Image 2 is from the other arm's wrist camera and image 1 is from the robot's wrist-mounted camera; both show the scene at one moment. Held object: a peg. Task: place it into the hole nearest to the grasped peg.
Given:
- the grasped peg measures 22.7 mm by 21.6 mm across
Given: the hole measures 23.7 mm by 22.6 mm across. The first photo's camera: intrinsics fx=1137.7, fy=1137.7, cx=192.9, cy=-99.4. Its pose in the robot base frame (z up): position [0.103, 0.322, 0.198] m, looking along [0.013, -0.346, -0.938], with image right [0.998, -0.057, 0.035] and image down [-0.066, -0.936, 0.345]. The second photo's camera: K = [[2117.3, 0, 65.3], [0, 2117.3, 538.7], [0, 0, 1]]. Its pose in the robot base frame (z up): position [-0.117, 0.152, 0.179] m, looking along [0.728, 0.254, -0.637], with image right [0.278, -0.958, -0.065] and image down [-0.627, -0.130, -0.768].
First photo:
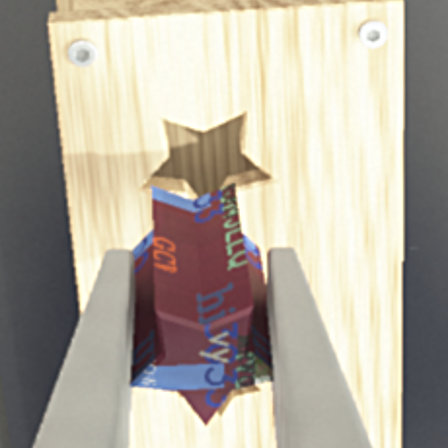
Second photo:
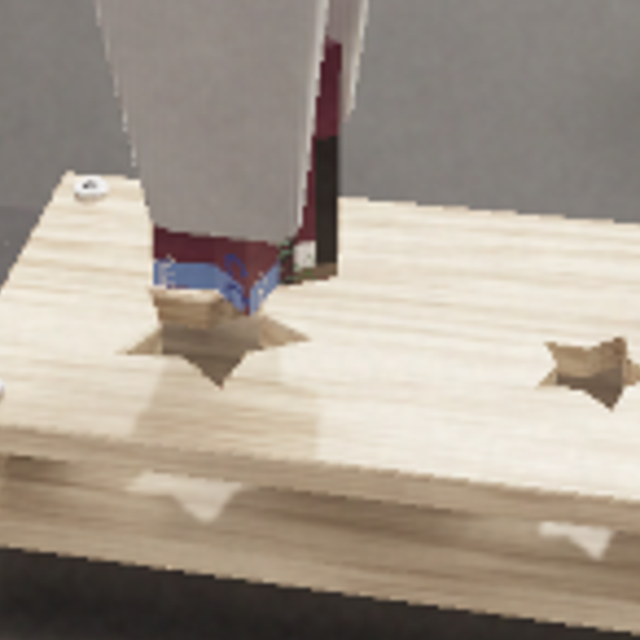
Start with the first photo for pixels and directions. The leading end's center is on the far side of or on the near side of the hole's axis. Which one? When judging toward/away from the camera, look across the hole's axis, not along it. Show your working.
The first photo: leading end at (193, 230), hole at (205, 166)
The second photo: leading end at (244, 269), hole at (211, 328)
Let g be the gap along the axis, d the offset away from the first photo's camera, and s the offset to the right in the first photo
s ≈ -2.8 mm
In the first photo it looks 10.5 mm out along the axis: 0.55 g + 0.83 d + 0.01 s = 10.5
In the second photo it looks 7.2 mm out along the axis: 0.83 g - 0.13 d + 0.54 s = 7.2
Solving: g = 11.3 mm, d = 5.2 mm
Final answer: Far side

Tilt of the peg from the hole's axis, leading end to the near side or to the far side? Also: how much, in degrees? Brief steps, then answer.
If it were straight, the peg would be seen about 36° from end-on
It's seen about 36° from end-on
Its rear end leans 36 - 36 = 0°
Final answer: 0°

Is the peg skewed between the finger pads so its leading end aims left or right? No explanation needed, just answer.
Left
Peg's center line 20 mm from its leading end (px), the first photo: (200, 309)
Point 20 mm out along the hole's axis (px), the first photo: (211, 236)
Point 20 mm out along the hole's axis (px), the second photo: (208, 194)
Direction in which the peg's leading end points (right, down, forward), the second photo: [0.07, 0.78, 0.62]
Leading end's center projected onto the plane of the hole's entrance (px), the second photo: (245, 344)
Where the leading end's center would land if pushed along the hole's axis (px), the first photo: (191, 191)

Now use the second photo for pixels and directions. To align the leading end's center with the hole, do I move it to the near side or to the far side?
Far side

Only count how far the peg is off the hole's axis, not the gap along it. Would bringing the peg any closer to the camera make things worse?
Yes
